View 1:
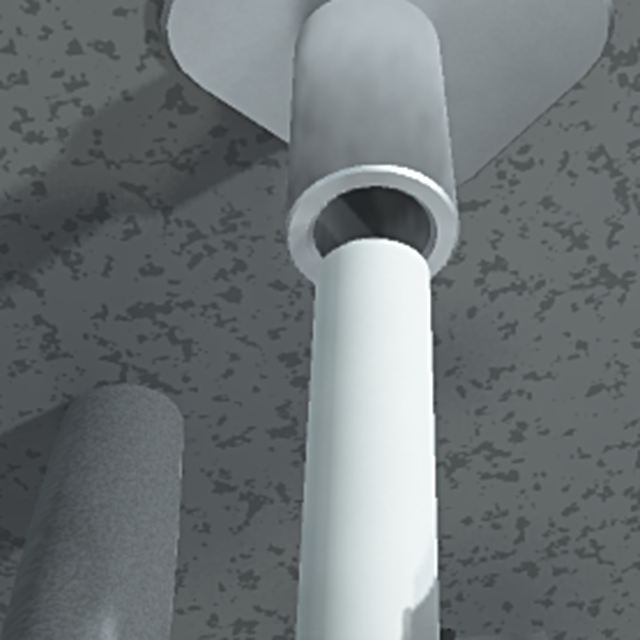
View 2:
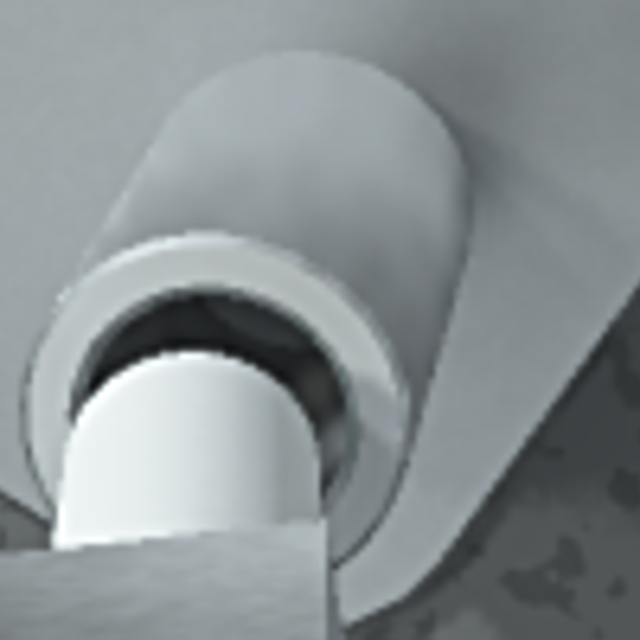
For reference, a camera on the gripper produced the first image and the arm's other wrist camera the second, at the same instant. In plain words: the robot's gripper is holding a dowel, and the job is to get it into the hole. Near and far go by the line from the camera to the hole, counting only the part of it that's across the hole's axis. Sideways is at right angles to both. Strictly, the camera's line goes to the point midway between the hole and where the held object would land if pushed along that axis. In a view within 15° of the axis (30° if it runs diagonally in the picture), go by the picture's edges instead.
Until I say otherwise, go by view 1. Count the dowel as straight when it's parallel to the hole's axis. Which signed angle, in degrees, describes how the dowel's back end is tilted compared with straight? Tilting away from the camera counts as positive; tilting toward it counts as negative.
+8.0°
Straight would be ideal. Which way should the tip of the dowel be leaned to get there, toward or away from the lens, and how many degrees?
Away from the lens, 8.0°
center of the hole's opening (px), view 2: (214, 424)
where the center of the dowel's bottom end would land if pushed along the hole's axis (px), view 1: (372, 234)
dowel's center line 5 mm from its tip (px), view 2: (190, 507)
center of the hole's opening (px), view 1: (372, 236)
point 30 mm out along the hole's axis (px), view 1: (379, 489)
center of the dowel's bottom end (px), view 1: (373, 268)
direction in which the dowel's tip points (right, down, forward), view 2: [-0.10, -0.29, 0.95]
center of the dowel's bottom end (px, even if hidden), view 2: (192, 464)
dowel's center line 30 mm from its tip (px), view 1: (368, 572)
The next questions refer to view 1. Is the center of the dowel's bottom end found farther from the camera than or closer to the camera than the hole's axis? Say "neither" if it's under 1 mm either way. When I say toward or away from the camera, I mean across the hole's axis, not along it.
neither
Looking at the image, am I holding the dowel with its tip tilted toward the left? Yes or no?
No
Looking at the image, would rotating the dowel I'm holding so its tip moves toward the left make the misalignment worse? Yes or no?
No
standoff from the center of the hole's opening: 5 mm
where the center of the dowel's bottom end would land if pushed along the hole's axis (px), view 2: (209, 425)
